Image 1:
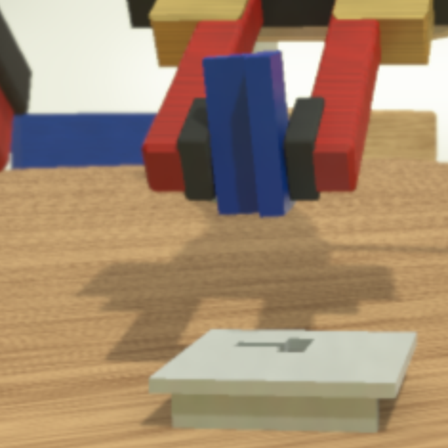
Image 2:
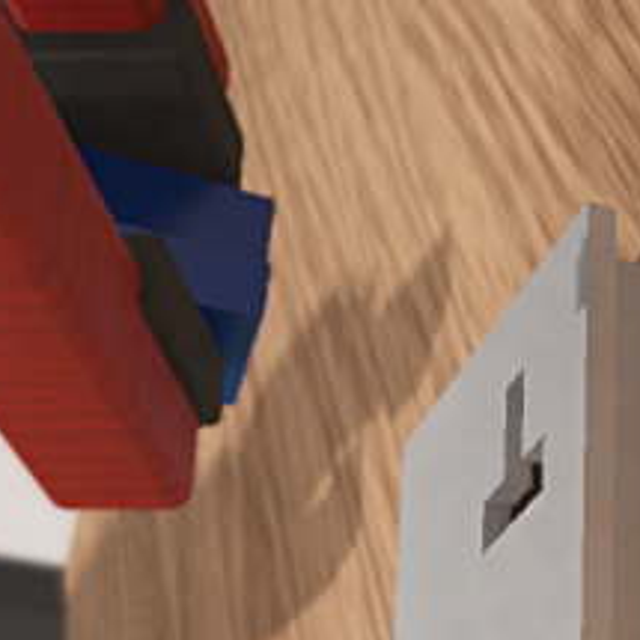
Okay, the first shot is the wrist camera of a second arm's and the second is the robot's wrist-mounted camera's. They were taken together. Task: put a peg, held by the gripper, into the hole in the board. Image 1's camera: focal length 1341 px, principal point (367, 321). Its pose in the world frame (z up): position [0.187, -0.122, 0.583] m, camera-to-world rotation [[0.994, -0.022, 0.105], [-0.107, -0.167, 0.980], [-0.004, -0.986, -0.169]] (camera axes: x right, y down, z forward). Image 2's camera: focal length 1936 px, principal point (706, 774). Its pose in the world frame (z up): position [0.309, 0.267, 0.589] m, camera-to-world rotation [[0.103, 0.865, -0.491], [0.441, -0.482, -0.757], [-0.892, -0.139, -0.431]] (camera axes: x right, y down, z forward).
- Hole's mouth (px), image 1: (272, 344)
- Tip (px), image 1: (255, 212)
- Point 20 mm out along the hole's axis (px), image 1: (270, 244)
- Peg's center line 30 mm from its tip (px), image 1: (240, 61)
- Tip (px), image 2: (261, 288)
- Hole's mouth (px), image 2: (513, 449)
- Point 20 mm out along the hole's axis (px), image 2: (295, 400)
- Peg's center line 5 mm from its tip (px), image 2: (199, 272)
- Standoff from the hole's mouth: 25.6 mm
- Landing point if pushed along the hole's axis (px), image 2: (551, 360)
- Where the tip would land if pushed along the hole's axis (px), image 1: (258, 336)
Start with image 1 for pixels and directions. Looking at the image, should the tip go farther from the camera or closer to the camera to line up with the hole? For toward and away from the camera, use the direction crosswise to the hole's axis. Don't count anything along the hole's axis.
Closer
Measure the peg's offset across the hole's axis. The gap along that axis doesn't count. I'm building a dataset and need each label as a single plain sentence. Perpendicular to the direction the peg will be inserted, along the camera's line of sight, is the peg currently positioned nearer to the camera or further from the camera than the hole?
It is positioned further from the camera.
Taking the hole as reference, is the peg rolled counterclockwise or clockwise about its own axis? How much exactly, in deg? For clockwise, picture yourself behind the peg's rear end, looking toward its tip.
0.0°
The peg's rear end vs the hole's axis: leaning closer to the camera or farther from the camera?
Closer
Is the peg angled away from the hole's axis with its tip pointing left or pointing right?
Right
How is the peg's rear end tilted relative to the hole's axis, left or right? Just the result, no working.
Left
